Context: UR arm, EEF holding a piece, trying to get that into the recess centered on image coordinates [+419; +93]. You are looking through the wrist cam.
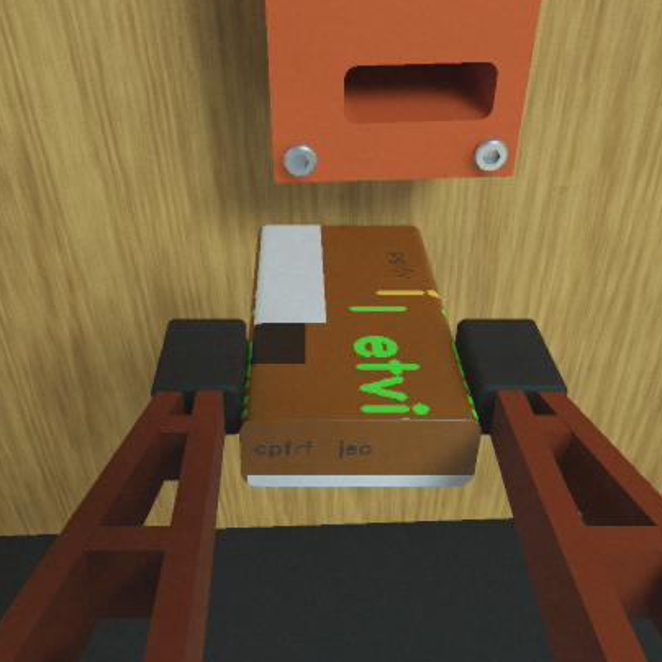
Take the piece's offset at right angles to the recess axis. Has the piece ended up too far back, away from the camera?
Yes
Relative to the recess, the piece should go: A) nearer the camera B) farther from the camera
A
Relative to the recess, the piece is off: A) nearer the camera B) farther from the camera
B
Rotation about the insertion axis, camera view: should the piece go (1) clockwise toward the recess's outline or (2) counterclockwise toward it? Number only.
2
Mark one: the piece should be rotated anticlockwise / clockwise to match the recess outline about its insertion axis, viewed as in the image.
anticlockwise
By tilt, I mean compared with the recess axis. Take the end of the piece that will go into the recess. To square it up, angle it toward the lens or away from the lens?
Toward the lens
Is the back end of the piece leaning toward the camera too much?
Yes
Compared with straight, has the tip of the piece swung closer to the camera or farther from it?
farther
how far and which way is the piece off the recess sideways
19.9 mm left
